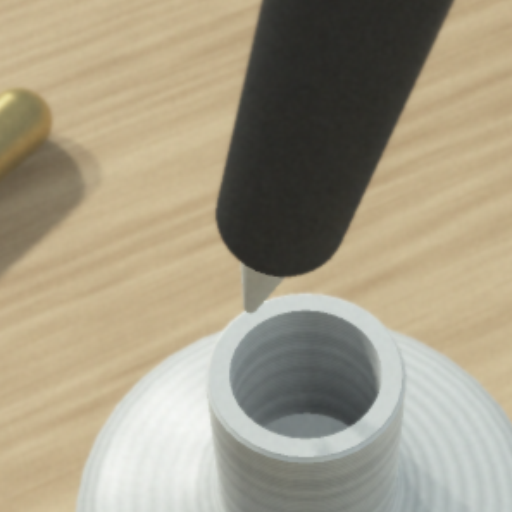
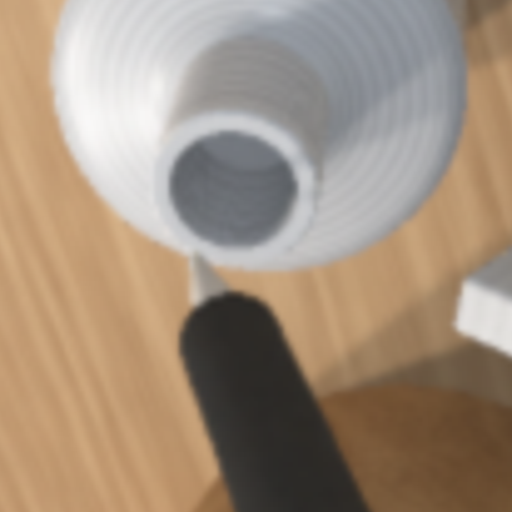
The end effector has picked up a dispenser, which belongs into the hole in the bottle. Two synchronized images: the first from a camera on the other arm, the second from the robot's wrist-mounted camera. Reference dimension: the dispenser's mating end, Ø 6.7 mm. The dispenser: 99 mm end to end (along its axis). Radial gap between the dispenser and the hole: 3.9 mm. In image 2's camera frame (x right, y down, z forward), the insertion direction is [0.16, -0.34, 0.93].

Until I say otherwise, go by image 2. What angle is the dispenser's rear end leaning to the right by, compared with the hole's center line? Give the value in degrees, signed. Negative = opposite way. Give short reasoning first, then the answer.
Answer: Leading end at (195, 257)
30 mm back along its center line: (248, 384)
If it were straight, that would be at (156, 417)
The difference has a component of 82.0 px to the right
At about 10.75 px/mm, that's 82.0 / 10.75 = 7.6 mm
Its rear end leans asin(7.6 / 30) = 15° that way, so its leading end points to the left
Answer: 15
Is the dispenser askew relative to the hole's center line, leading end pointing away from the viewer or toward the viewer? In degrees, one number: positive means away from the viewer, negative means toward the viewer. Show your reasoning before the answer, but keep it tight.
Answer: Leading end at (195, 257)
30 mm back along its center line: (248, 384)
If it were straight, that would be at (156, 417)
The difference has a component of 46.3 px toward the viewer
At about 9.12 px/mm, that's 46.3 / 9.12 = 5.1 mm
Its rear end leans asin(5.1 / 30) = 10° that way, so its leading end points away from the viewer
Answer: 10
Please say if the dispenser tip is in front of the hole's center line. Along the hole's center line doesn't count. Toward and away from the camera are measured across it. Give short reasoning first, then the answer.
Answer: Image 2: leading end at (195, 257), hole at (233, 190)
Image 1: leading end at (250, 306), hole at (305, 372)
Let g be the gap along the axis, d the offset away from image 2's camera, and s the offset to the right in image 2
s ≈ -2.4 mm
In image 2 it looks 7.9 mm out along the axis: 0.47 g + 0.88 d + 0.01 s = 7.9
In image 1 it looks -5.0 mm across the axis (right is positive): -1.0 d - 0.04 s = -5.0
Solving: g = 7.3 mm, d = 5.1 mm
Answer: no
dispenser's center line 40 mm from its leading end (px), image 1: (322, 95)
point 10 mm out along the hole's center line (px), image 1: (304, 311)
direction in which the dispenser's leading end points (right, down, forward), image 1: [-0.10, 0.37, 0.92]
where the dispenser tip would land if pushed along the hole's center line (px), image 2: (203, 224)
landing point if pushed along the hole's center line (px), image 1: (253, 350)
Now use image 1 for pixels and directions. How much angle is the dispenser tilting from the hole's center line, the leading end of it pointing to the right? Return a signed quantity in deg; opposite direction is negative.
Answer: -9
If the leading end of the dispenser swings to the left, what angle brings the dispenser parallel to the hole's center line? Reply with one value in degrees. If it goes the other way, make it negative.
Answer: -9
